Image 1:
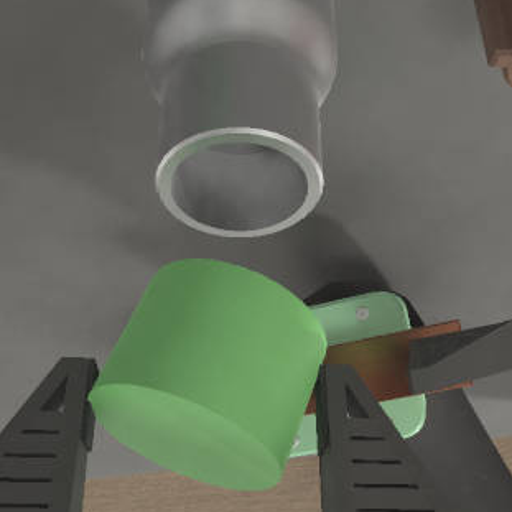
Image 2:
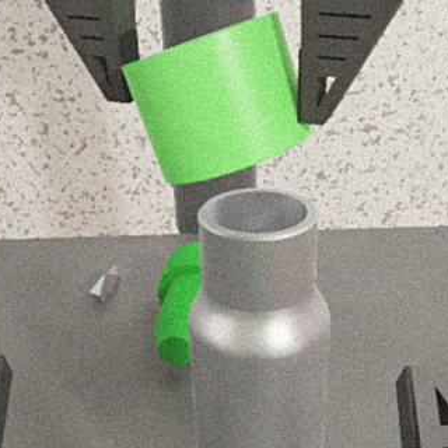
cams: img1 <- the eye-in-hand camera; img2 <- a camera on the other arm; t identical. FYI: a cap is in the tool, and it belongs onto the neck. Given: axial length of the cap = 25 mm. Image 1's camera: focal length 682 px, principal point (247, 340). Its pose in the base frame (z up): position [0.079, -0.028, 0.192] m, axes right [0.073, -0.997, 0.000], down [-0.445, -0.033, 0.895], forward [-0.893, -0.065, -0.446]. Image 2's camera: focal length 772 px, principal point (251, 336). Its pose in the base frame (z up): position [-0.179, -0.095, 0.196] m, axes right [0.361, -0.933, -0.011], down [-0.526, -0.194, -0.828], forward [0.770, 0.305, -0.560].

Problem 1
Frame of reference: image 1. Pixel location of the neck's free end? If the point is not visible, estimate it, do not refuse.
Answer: (239, 190)
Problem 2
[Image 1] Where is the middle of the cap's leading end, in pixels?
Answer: (237, 321)
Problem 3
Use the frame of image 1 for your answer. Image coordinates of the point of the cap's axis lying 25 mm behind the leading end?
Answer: (183, 441)
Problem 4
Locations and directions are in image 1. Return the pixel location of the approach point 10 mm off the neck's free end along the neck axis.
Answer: (239, 237)
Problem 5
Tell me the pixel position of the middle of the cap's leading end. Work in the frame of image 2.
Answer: (238, 155)
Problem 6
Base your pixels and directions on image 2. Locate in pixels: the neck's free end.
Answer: (258, 211)
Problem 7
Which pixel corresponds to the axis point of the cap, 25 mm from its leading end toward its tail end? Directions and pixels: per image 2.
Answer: (199, 39)
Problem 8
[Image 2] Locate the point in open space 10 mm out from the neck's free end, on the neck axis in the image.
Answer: (257, 172)
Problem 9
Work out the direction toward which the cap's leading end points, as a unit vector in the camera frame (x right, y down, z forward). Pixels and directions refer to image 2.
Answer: [0.32, 0.87, 0.38]
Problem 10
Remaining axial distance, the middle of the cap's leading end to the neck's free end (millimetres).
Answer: 19.0 mm
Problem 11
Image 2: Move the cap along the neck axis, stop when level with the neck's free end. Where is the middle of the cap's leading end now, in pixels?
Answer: (240, 234)
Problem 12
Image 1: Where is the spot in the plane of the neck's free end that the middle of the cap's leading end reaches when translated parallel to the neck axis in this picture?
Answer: (237, 234)
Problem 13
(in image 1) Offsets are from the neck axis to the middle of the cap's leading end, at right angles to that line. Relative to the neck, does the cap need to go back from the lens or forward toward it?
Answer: Forward toward the lens, 13.2 mm.
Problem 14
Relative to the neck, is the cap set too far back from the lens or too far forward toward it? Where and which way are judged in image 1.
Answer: Too far back from the lens, 13.2 mm.
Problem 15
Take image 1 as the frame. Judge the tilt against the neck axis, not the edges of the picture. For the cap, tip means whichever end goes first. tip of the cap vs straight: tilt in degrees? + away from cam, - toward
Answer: +5°
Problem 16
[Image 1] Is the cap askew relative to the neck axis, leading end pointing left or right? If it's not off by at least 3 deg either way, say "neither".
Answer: Right
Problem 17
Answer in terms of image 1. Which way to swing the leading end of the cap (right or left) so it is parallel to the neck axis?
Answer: Left
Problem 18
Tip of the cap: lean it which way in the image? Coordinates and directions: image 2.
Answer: Left
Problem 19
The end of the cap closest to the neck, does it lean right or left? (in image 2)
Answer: It leans right.
